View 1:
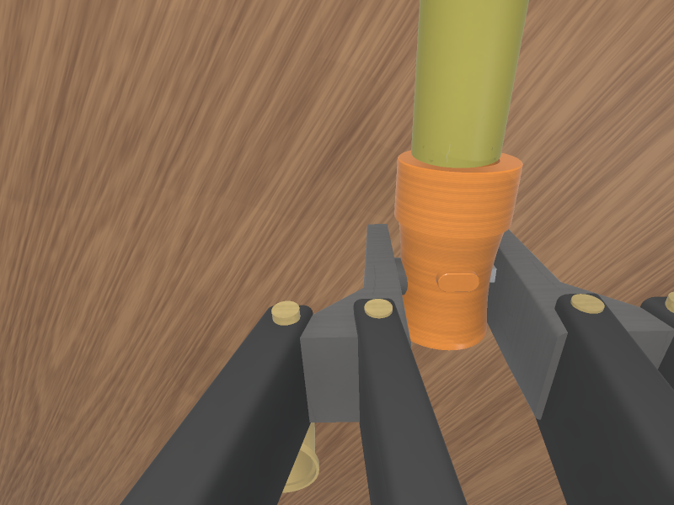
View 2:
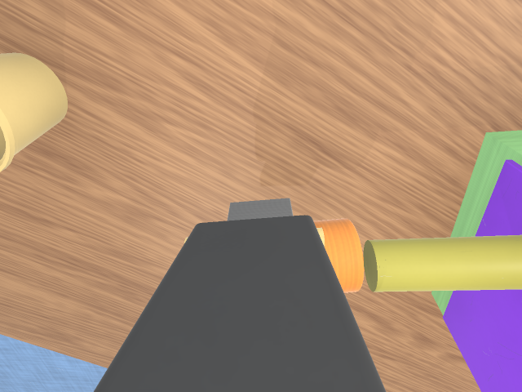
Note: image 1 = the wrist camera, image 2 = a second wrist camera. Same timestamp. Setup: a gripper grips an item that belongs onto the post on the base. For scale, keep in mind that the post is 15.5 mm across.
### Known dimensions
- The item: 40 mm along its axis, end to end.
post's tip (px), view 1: (454, 152)
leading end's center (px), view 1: (458, 158)
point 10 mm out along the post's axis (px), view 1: (448, 203)
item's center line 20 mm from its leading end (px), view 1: (447, 247)
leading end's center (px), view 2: (350, 254)
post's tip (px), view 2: (369, 265)
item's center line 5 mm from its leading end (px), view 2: (335, 255)
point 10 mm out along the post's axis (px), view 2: (336, 266)
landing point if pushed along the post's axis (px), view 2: (362, 253)
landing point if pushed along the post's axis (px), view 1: (460, 138)

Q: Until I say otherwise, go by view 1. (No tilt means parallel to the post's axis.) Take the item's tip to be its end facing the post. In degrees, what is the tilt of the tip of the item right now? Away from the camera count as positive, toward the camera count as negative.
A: +7.3°

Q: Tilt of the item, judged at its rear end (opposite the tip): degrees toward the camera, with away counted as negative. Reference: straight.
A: 7.3°

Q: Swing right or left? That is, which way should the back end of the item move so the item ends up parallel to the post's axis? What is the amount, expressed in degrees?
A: 0.1° right

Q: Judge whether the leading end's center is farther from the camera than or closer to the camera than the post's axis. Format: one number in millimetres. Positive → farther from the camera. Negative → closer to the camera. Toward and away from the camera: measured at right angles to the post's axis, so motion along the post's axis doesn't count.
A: 9
